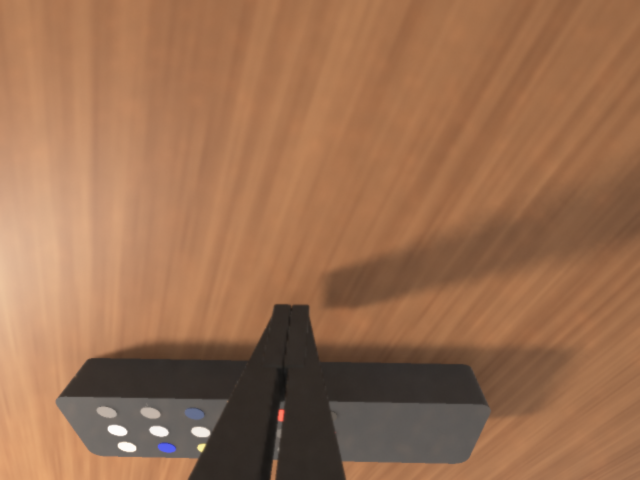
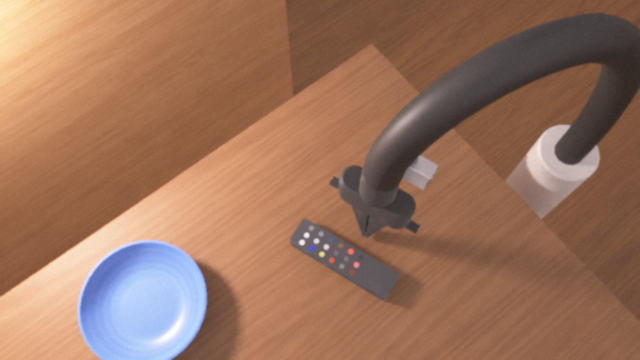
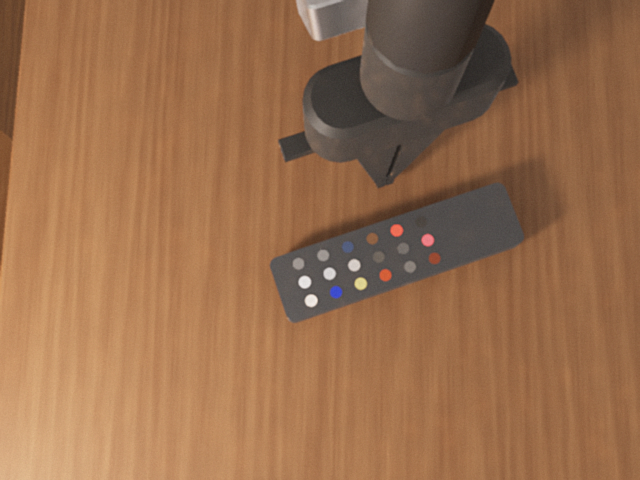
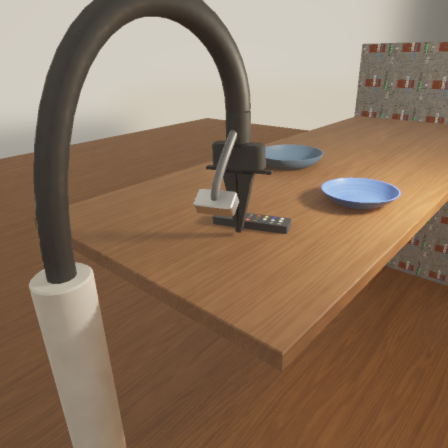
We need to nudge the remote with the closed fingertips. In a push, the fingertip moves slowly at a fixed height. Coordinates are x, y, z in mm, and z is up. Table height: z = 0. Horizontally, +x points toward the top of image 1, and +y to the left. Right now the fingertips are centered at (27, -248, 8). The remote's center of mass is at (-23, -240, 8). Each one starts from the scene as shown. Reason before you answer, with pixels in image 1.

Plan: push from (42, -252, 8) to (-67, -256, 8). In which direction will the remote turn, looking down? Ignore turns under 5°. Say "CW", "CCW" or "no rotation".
Center of mass: (277, 411)
Path: (304, 284) to (318, 466)
Looking along the push, its line passes 15 mm left of the center of mass.
Pushing on the left turns it clockwise.
Answer: CW

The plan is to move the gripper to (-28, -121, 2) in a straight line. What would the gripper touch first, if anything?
Path of the gripper's tip: (292, 321) to (6, 400)
Height above the table: 8 mm to 2 mm
After 55 mm, a finger hits the remote at (175, 372).
Answer: The remote

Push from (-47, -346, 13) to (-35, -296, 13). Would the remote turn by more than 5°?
Center of mass: (277, 411)
Path: (529, 460) to (415, 443)
The line of the push goes through the center of mass.
That leaves almost no lever to turn it.
Answer: No.

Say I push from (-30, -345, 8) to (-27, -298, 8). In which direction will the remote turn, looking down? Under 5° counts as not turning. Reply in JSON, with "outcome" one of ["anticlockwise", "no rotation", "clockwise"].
Center of mass: (277, 411)
Path: (535, 425) to (422, 418)
The line of the push goes through the center of mass.
That leaves almost no lever to turn it.
Answer: {"outcome": "no rotation"}

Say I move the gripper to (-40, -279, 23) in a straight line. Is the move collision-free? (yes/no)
Path of the gripper's tip: (292, 321) to (376, 475)
Height above the table: 8 mm to 23 mm
After 25 mm, a finger hits the remote at (337, 393).
Answer: no

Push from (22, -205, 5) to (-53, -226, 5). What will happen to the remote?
Center of mass: (277, 411)
Path: (167, 323) to (251, 443)
Looking along the push, its line passes 22 mm right of the center of mass.
Pushing on the right turns it counterclockwise.
Answer: It slides, and turns counterclockwise by about 35° (seen from above).

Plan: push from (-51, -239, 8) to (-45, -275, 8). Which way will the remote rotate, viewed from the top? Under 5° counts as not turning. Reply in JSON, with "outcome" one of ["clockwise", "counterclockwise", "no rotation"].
Center of mass: (277, 411)
Path: (280, 447) to (360, 442)
Looking along the push, its line passes 28 mm right of the center of mass.
The fingertip meets that side 80° from head-on, so it slides along it, and the force ends up near the center of mass.
Answer: {"outcome": "no rotation"}

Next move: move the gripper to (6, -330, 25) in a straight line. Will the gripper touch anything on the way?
Path of the gripper's tip: (292, 321) to (555, 415)
Height above the table: 8 mm to 25 mm
Nothing is in the way.
Answer: No.
